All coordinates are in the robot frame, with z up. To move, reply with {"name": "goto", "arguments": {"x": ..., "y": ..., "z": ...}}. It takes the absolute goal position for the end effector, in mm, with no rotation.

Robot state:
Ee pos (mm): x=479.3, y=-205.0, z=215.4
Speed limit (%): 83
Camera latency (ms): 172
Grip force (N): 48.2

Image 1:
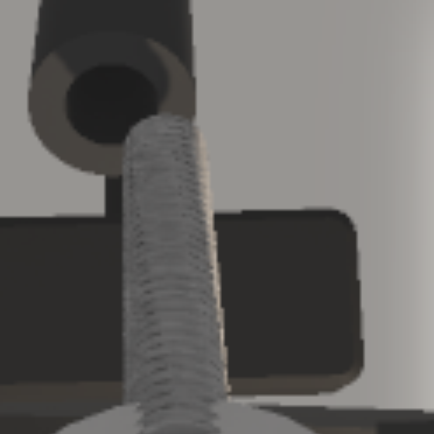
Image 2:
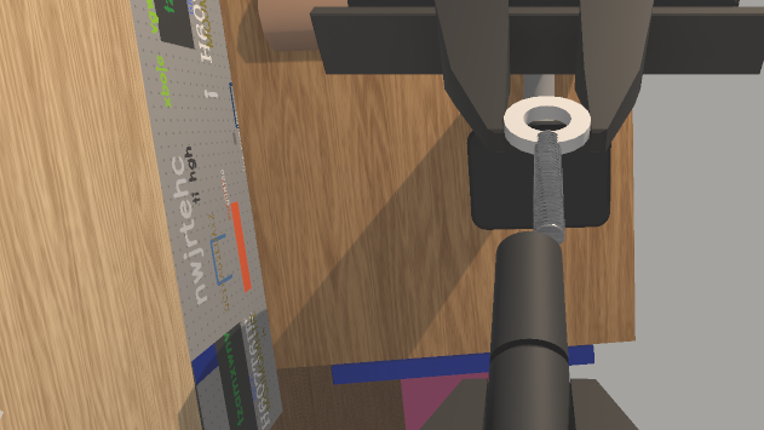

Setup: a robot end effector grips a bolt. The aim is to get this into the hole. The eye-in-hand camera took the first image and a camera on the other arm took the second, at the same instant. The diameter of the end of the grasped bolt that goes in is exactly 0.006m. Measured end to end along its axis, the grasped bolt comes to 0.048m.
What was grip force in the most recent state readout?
48.2 N
